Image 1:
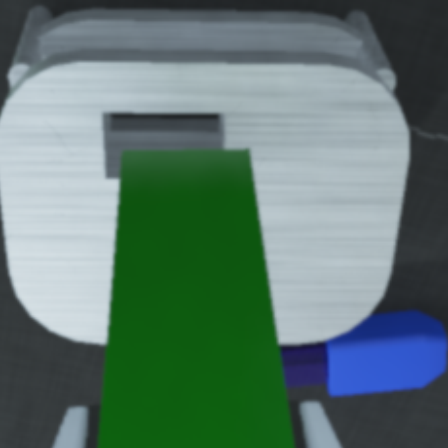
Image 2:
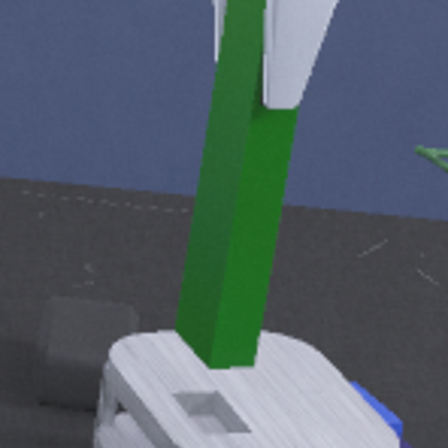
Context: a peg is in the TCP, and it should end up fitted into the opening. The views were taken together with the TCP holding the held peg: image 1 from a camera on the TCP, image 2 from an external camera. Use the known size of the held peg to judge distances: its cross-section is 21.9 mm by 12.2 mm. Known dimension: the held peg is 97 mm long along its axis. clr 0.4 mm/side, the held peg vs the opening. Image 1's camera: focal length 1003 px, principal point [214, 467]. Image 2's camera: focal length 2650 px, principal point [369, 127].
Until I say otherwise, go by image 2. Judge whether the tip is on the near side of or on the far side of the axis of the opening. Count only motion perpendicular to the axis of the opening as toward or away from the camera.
far side
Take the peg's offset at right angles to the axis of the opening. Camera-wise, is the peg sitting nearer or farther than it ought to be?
farther
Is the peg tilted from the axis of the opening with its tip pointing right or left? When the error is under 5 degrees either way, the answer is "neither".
neither
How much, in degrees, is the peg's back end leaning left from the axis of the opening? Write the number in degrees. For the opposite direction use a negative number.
0.0
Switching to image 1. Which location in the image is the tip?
[186, 183]
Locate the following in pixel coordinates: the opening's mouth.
[164, 147]
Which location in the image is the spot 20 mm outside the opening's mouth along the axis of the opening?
[164, 195]
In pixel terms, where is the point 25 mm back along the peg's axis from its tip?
[188, 253]
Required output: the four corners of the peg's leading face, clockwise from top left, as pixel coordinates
[121, 150], [249, 148], [248, 214], [125, 216]
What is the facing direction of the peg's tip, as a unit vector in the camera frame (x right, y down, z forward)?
[-0.04, -0.66, 0.75]
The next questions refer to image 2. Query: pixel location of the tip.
[214, 348]
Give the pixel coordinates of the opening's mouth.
[211, 412]
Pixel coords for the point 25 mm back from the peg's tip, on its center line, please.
[229, 255]
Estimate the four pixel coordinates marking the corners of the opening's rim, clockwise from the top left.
[170, 393], [218, 391], [252, 432], [203, 434]
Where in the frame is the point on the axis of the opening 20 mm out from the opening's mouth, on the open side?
[223, 339]
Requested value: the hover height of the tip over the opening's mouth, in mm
15
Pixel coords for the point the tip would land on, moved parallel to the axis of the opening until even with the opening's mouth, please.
[204, 405]
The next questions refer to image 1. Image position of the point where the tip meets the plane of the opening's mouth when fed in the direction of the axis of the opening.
[185, 146]
